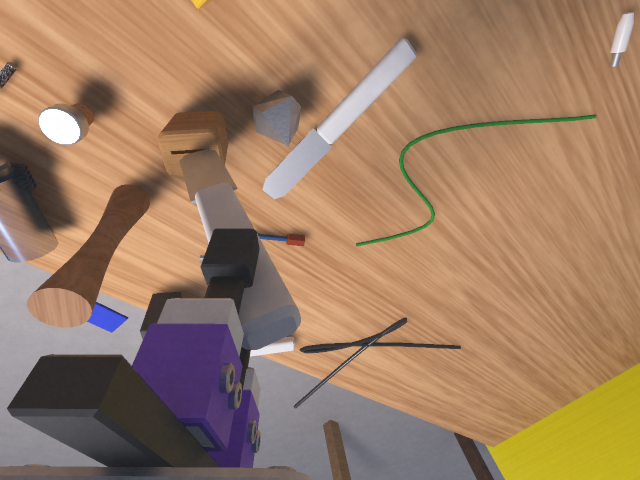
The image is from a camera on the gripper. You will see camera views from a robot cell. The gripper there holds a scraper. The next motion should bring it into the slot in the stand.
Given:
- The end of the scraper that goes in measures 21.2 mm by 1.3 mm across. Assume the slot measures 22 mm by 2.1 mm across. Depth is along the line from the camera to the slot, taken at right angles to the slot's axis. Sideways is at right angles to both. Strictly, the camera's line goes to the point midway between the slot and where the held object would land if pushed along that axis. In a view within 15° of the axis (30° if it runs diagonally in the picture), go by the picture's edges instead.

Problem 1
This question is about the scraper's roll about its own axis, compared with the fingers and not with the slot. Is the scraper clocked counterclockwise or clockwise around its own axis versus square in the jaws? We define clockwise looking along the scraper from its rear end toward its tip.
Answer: counterclockwise

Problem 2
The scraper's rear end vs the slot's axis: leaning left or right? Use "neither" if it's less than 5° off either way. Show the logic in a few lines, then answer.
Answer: Tip at (196, 152)
50 mm back along its center line: (209, 184)
If it were straight, that would be at (182, 187)
The difference has a component of 23.8 px right
At about 2.27 px/mm, that's 23.8 / 2.27 = 10.5 mm
Its rear end leans asin(10.5 / 50) = 12° that way, so its tip points left
=> right

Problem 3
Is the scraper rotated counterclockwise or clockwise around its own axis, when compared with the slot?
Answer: counterclockwise

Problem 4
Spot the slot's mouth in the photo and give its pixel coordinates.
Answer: (190, 151)

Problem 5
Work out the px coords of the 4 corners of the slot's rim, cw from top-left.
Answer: (170, 151), (208, 148), (209, 152), (171, 154)

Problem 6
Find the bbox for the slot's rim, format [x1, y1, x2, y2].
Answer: [170, 148, 209, 154]

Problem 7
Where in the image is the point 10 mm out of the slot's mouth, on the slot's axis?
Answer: (187, 157)

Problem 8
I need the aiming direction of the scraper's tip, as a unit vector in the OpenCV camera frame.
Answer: [-0.42, -0.51, 0.75]

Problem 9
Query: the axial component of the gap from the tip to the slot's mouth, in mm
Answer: 1.7 mm

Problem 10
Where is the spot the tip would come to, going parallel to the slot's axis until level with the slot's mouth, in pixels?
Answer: (196, 151)
